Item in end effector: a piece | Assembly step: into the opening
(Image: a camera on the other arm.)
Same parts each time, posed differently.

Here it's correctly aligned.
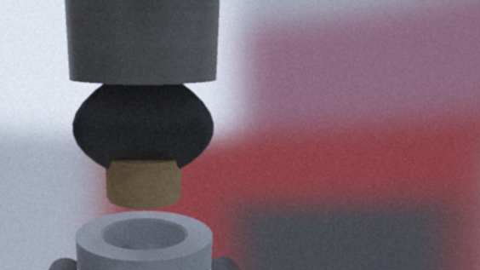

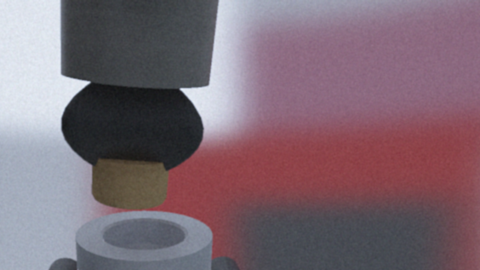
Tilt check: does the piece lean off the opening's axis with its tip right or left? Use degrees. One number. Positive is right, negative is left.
-4

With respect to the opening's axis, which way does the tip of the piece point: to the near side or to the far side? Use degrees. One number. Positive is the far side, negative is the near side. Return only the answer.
2

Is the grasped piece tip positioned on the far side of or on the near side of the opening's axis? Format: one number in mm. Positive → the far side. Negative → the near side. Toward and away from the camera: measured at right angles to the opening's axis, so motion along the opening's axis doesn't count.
0

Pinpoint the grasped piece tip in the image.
(129, 196)

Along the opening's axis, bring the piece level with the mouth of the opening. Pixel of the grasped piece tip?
(129, 233)

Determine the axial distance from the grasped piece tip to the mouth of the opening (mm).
8 mm

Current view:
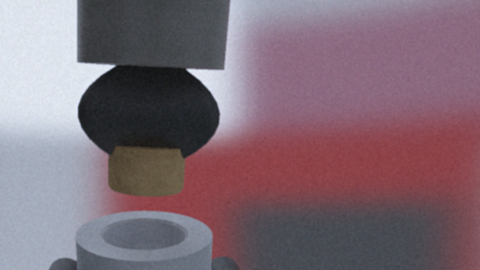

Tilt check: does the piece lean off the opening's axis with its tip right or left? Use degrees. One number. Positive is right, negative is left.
-3

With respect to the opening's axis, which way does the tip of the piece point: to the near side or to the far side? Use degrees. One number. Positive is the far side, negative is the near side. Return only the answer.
-3

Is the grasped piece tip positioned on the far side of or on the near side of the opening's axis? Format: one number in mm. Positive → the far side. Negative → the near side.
-1

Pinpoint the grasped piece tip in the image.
(145, 187)

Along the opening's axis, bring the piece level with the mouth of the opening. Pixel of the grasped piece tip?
(145, 233)

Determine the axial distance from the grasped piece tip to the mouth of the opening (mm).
10 mm

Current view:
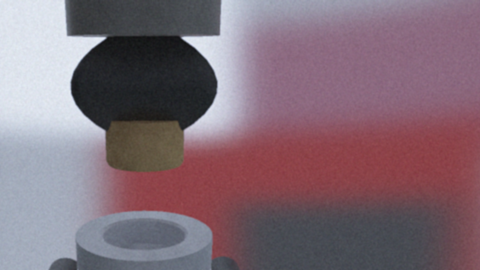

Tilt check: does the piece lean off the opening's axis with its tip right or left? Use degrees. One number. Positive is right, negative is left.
0

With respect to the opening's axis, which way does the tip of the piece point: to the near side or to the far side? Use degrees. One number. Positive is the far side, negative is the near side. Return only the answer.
0

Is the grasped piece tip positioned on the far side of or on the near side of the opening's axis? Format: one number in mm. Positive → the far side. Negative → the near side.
-1

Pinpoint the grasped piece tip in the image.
(145, 163)

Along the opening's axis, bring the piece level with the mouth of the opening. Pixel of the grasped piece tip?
(145, 234)

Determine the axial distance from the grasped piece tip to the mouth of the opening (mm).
16 mm

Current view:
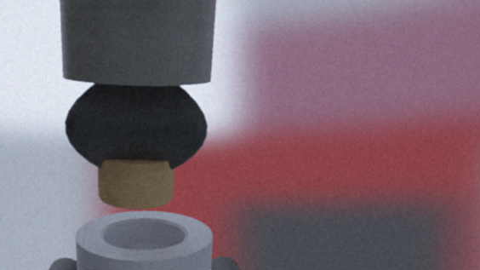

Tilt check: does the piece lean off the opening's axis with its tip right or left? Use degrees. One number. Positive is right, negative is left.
-1

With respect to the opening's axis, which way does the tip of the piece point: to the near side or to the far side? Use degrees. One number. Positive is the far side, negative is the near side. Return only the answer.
1

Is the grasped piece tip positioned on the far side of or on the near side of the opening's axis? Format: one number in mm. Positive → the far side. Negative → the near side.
0

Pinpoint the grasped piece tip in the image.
(135, 197)

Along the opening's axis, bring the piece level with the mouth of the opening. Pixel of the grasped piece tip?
(136, 232)

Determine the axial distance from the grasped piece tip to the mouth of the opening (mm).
8 mm

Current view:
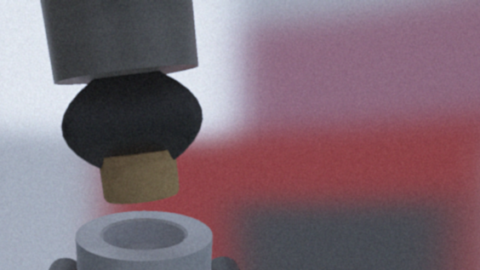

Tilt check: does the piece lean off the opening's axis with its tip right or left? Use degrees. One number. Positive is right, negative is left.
7

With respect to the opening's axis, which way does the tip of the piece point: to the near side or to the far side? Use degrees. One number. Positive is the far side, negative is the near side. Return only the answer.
-7

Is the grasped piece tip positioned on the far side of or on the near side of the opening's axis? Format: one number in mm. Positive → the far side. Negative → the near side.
-2

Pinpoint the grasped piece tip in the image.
(142, 195)

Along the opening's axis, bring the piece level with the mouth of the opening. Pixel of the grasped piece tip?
(142, 235)

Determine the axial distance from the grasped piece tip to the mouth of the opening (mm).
9 mm
